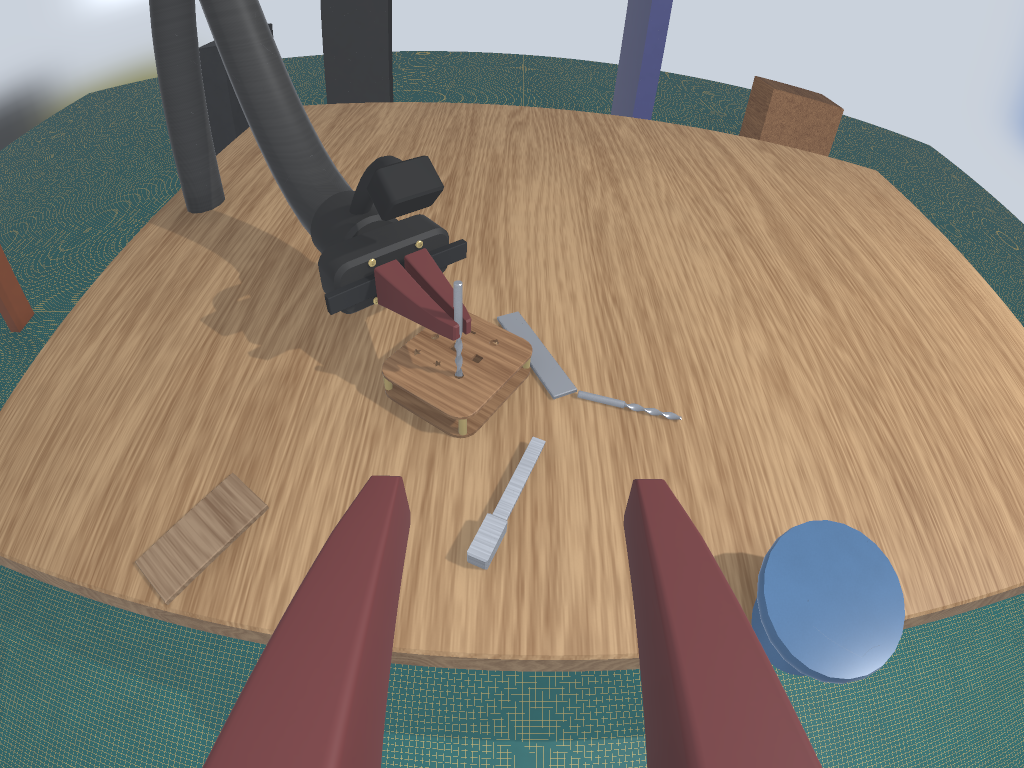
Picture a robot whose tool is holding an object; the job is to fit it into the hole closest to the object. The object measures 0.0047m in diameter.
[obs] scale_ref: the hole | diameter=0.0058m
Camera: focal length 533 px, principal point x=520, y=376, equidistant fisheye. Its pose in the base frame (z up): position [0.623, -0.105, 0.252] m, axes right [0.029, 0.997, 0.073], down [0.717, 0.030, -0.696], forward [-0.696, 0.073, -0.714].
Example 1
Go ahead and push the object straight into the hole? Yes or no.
Yes. It's lined up and straight, so push it straight in.
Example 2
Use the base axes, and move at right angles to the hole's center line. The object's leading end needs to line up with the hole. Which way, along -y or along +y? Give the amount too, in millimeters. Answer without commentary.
0.1 mm +y
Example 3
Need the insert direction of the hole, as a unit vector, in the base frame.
[0.00, 0.00, -1.00]
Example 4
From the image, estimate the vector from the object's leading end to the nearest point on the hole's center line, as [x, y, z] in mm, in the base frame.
[-0.1, 0.1, 0.0]
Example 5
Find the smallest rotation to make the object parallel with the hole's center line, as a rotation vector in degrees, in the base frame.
[0, 0, 0]
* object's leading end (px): x=458, y=375
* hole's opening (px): x=459, y=375
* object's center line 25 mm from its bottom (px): x=458, y=344
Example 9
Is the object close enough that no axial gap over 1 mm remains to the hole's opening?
yes
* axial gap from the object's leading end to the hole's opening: 0.2 mm
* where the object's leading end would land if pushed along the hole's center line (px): x=458, y=375
